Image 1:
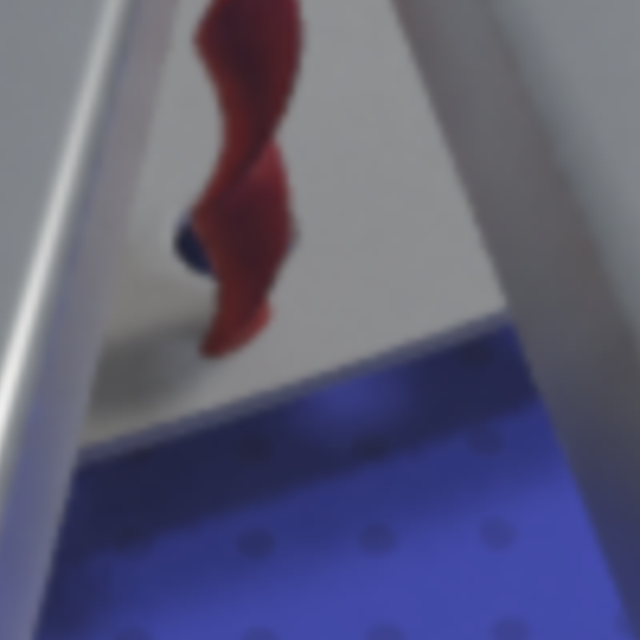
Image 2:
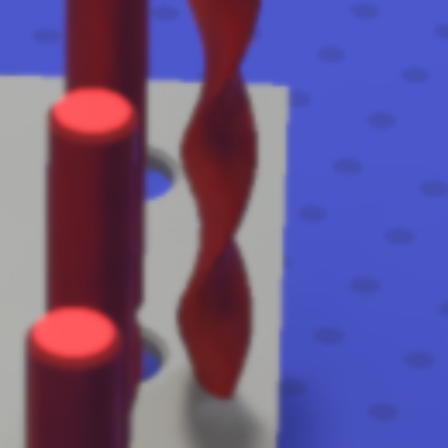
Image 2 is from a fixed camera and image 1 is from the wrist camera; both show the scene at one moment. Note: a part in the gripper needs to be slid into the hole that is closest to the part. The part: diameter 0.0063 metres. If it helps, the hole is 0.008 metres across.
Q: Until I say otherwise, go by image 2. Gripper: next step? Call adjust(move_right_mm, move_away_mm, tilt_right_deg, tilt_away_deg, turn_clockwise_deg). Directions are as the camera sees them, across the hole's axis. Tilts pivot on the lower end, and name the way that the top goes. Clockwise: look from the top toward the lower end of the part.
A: adjust(-8.0, 3.3, 0, 0, 0)
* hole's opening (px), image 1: x=231, y=233
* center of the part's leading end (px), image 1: x=236, y=330
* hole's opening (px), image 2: x=113, y=353
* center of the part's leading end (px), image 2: x=212, y=378
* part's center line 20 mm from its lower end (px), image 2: x=218, y=168
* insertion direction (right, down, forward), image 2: [0.00, 0.88, 0.48]
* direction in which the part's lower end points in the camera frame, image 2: [0.00, 0.88, 0.48]
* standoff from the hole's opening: 0 mm
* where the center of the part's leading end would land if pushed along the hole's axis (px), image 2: x=212, y=380
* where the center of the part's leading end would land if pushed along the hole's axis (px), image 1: x=236, y=331
